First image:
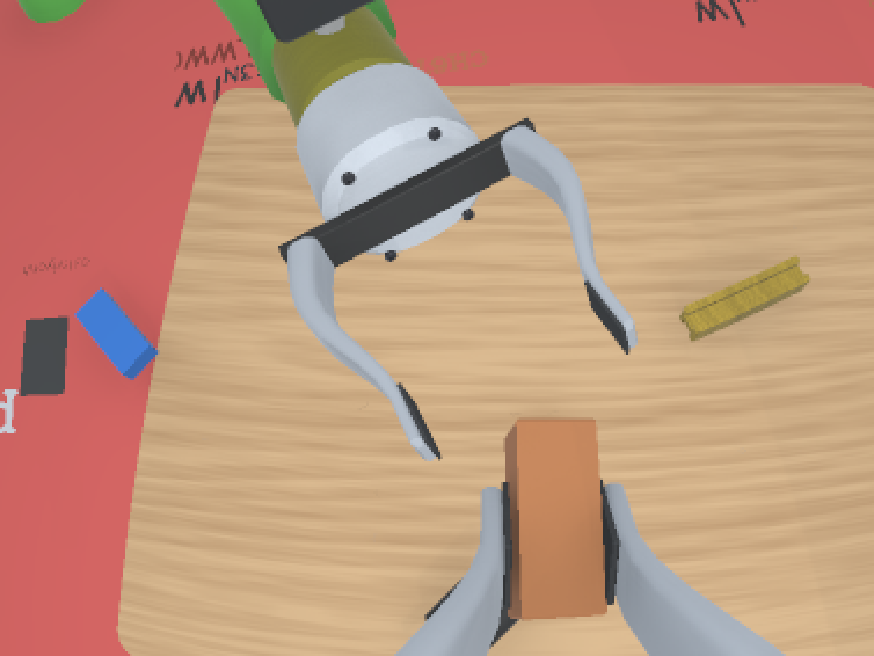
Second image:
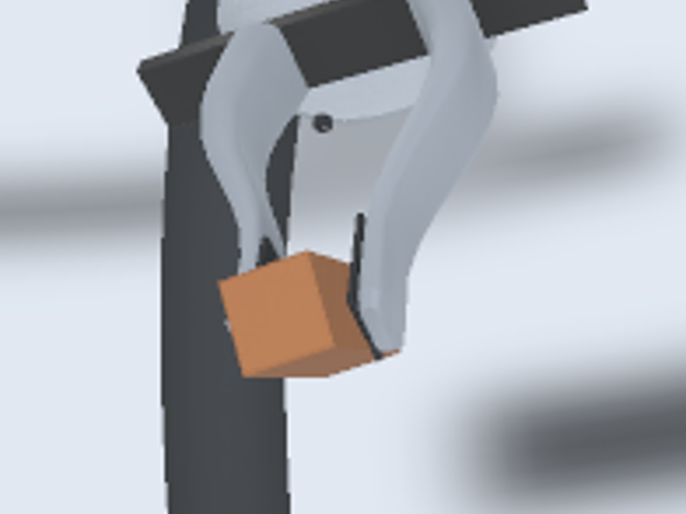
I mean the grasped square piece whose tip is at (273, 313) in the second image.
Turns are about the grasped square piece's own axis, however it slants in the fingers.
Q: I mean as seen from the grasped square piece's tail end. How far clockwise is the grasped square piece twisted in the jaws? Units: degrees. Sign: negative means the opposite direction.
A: +7

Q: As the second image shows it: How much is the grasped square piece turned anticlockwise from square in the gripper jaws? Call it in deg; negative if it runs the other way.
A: +7

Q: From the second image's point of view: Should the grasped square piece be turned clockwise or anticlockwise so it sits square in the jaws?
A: clockwise
